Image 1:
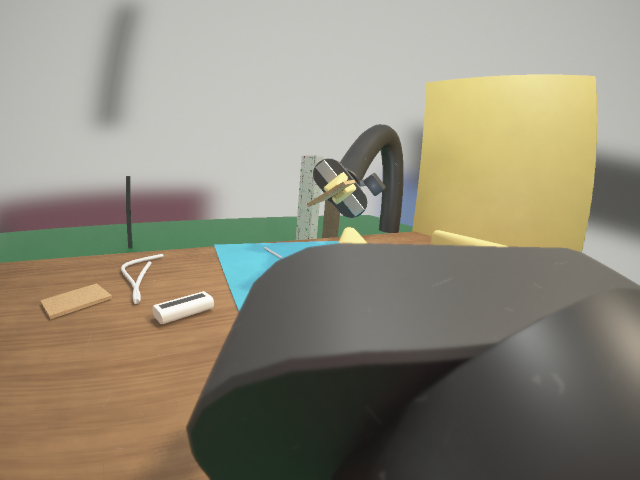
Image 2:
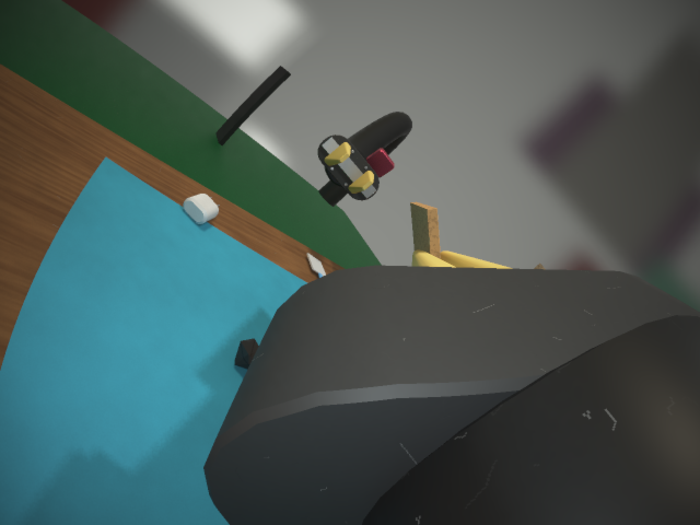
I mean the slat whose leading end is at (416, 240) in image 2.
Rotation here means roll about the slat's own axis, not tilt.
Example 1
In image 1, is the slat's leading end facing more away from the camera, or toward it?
toward

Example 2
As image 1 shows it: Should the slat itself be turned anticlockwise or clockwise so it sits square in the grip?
anticlockwise

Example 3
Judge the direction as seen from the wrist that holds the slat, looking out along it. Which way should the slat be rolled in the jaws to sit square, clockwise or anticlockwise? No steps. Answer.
clockwise

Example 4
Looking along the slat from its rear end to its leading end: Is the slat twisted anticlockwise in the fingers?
yes
